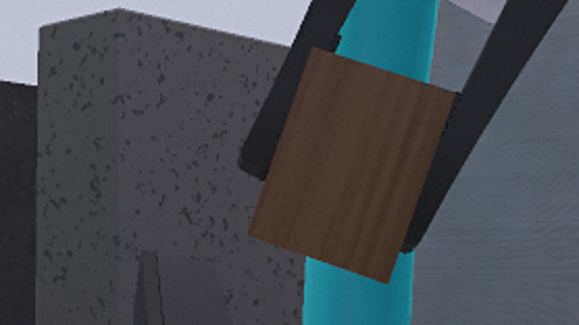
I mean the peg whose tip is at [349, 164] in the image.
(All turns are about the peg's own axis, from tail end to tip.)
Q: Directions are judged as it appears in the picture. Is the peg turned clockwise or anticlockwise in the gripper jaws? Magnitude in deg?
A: 8° anticlockwise

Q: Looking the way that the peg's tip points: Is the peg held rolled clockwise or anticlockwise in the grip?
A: Clockwise

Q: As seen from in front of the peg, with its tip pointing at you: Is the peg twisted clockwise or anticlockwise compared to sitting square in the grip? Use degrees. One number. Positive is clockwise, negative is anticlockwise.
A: -8
